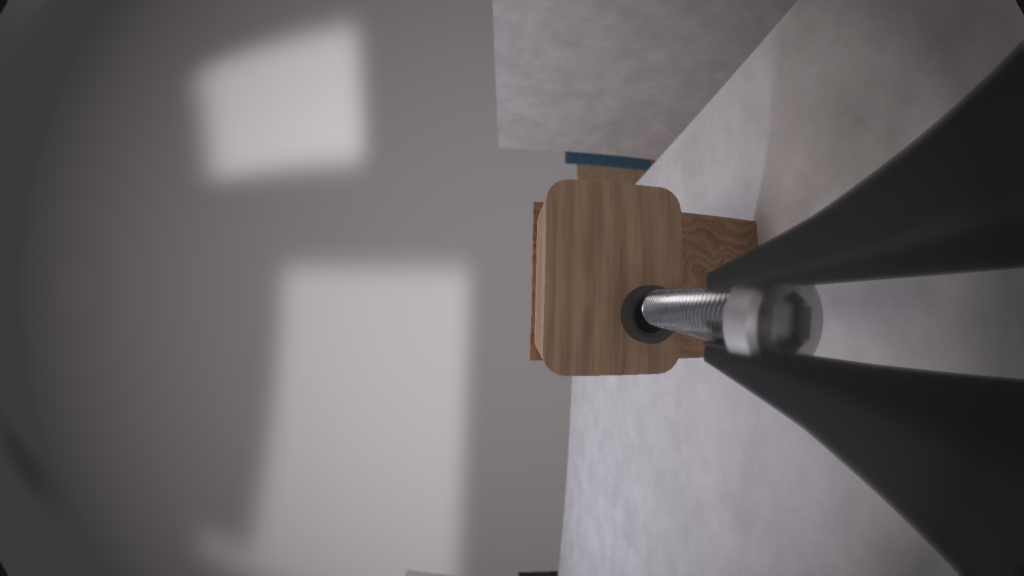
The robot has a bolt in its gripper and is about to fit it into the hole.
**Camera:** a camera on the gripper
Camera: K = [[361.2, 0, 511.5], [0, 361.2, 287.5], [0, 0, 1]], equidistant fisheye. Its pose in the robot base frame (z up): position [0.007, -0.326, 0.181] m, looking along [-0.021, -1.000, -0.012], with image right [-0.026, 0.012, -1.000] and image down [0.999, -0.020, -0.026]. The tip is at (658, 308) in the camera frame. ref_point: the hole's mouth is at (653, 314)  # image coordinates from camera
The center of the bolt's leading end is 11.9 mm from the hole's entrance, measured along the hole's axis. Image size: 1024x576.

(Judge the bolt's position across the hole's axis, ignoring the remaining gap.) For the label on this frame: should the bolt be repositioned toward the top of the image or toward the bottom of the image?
Bottom
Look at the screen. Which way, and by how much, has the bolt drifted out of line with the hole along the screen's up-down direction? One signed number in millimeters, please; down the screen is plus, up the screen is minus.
-3.1 mm
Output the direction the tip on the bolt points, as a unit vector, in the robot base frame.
[-0.01, -1.00, -0.04]
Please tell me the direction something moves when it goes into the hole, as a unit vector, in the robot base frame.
[0.00, -1.00, 0.00]
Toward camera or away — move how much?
3.2 mm away from the camera.
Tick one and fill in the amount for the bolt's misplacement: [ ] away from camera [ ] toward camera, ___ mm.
Toward camera, 3.2 mm
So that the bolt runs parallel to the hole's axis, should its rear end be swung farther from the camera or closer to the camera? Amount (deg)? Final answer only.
farther, 2.2 degrees
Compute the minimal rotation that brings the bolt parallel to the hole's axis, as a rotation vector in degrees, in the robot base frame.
[-2, 0, 1]
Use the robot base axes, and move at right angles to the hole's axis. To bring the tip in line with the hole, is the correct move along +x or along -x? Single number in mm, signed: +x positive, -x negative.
+3.3
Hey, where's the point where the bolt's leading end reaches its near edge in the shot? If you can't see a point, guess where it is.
(642, 306)
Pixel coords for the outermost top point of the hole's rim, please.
(655, 295)
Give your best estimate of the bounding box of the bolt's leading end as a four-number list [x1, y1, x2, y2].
[642, 291, 673, 325]
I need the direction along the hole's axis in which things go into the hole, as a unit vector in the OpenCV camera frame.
[-0.01, 0.02, 1.00]
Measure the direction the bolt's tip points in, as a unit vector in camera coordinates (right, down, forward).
[0.03, 0.01, 1.00]
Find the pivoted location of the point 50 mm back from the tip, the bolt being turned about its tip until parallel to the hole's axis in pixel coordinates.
(723, 313)
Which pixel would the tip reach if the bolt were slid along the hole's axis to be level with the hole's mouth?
(648, 307)
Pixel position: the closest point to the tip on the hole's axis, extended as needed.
(664, 316)
